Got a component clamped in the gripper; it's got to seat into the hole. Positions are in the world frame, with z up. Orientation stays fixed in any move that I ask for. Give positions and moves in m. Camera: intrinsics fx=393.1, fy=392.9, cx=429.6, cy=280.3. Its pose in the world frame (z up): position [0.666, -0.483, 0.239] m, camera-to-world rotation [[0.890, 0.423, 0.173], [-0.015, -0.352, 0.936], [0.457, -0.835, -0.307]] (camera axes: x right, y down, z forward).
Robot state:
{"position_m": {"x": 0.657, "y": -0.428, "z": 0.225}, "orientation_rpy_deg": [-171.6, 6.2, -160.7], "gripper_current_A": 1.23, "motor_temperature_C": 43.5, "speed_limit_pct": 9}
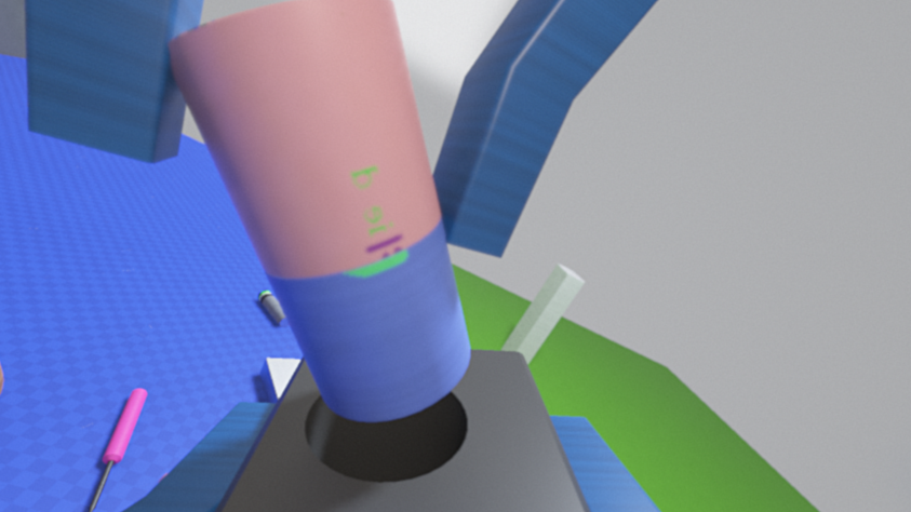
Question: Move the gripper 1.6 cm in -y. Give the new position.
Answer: {"x": 0.657, "y": -0.444, "z": 0.225}

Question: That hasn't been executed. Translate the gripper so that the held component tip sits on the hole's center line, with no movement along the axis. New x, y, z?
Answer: {"x": 0.656, "y": -0.430, "z": 0.225}
